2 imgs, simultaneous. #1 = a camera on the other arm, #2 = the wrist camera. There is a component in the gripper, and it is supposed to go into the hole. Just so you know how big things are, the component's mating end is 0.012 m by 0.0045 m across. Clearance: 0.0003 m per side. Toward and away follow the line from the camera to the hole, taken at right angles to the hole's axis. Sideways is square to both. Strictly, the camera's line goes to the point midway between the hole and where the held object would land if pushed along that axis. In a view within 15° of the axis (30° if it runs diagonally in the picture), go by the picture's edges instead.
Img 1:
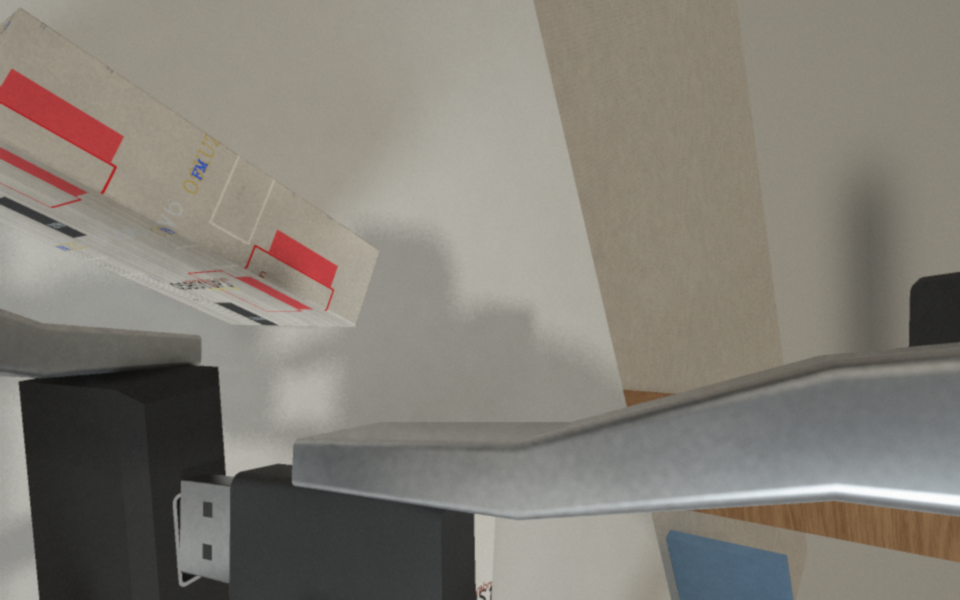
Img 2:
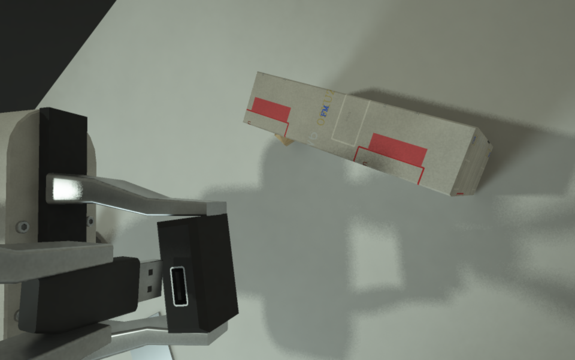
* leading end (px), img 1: (194, 521)
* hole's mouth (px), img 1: (193, 534)
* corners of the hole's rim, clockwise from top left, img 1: (175, 499), (204, 486), (210, 567), (182, 584)
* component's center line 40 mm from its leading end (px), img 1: (442, 564)
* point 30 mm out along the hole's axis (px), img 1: (363, 571)
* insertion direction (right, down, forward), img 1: [-0.90, 0.00, 0.43]
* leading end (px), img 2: (157, 277)
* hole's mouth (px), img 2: (179, 286)
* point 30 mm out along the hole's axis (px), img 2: (111, 312)
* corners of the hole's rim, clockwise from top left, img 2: (171, 268), (183, 267), (187, 304), (175, 304)
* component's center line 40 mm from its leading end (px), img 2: (37, 302)
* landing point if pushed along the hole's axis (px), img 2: (167, 274)
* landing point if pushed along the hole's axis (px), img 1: (166, 515)

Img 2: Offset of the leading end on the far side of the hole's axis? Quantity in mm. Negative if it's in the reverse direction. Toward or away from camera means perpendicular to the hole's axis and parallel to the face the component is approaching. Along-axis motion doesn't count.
3

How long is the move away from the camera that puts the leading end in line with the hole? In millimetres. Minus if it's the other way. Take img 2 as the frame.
-3

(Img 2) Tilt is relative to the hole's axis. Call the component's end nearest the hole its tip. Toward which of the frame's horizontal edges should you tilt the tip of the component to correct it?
Toward the top edge

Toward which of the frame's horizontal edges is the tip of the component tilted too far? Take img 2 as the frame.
Toward the bottom edge

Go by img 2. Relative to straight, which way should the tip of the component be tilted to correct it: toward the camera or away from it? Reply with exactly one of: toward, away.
away

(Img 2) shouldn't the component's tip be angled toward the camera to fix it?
no

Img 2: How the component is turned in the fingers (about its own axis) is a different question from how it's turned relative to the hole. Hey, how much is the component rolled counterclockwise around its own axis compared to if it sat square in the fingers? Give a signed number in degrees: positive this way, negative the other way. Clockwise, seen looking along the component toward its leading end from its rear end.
0

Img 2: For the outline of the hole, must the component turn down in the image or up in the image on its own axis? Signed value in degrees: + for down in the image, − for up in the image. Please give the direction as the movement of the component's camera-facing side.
-9

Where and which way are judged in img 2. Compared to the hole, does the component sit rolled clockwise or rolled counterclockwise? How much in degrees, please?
clockwise, 9°
